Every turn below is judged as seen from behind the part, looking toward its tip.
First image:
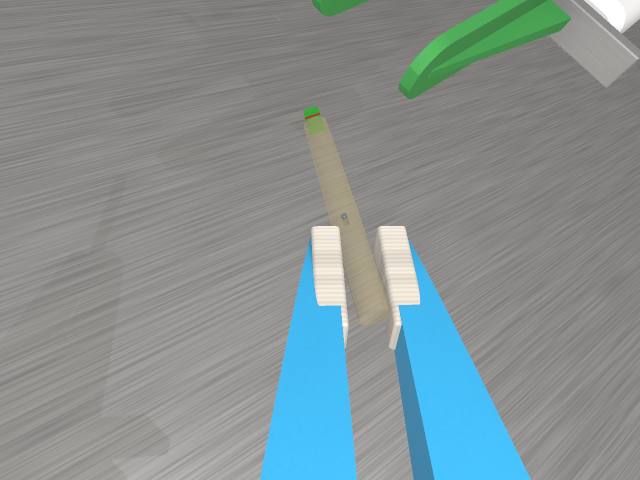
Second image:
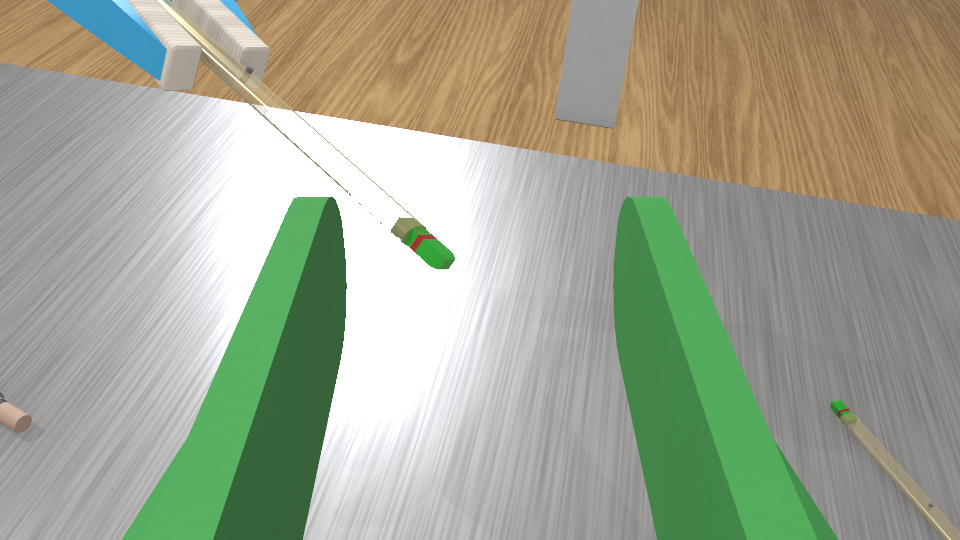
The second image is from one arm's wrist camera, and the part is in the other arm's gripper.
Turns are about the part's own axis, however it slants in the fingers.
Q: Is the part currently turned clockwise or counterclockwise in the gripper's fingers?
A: counterclockwise
